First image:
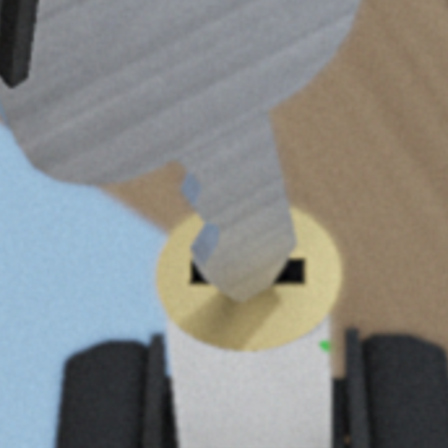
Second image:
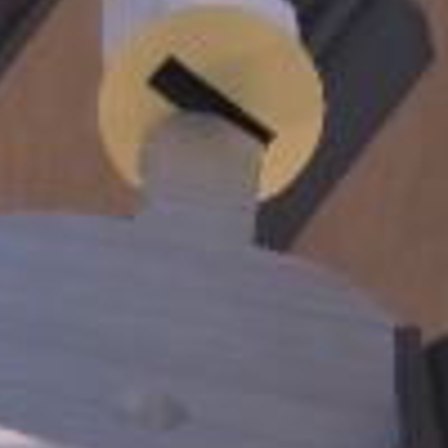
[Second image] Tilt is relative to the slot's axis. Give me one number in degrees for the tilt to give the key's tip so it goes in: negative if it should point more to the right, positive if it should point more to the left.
+6°
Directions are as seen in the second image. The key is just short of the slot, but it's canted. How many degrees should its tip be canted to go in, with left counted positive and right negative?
+6°
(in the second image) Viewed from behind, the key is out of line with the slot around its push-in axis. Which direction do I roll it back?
Clockwise
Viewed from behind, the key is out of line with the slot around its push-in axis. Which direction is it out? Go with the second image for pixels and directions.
Counterclockwise
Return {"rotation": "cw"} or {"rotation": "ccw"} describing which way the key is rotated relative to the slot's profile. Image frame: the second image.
{"rotation": "ccw"}
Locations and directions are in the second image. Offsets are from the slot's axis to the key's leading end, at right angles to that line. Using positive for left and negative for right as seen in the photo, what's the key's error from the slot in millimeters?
+1.0 mm
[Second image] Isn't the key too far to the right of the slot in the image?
No
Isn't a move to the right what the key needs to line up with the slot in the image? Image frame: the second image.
Yes
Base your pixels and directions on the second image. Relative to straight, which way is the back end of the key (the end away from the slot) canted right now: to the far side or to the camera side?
Camera side
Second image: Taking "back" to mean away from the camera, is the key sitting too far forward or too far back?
too far back
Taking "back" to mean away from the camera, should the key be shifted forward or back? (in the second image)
forward
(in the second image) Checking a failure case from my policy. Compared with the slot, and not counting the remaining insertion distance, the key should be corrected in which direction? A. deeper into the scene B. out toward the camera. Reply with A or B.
B
